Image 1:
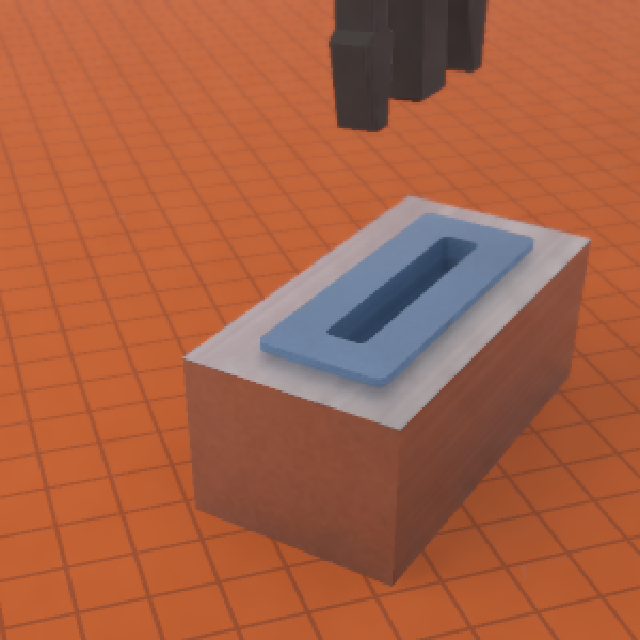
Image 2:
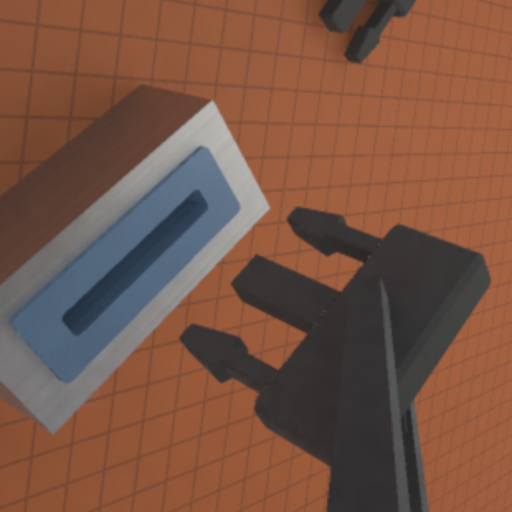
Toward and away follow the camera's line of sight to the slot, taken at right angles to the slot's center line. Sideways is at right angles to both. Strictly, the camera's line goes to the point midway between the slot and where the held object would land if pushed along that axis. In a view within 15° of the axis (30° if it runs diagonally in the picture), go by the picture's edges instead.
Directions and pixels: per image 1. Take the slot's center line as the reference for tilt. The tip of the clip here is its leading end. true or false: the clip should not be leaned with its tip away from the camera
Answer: false
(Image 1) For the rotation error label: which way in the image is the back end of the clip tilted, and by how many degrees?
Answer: Left, 2°
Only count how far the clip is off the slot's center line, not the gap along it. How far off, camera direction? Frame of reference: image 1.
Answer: 4.1 mm too close to the camera.
